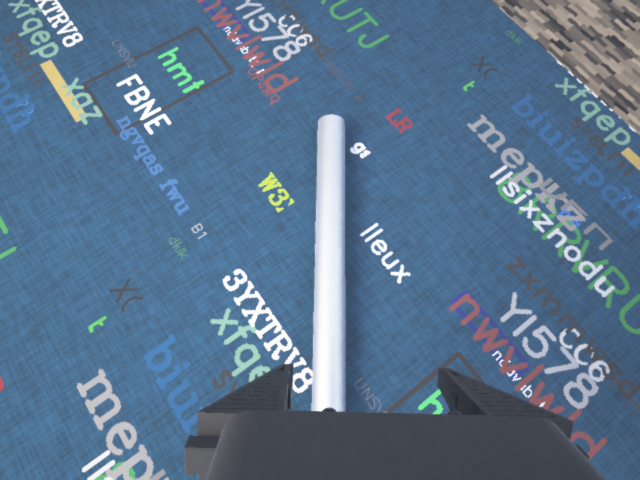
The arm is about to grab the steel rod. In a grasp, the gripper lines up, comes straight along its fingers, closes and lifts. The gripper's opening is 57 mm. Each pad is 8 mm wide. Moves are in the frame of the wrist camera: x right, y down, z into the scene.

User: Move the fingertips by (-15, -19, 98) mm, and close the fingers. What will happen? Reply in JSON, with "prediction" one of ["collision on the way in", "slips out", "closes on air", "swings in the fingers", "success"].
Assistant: {"prediction": "success"}
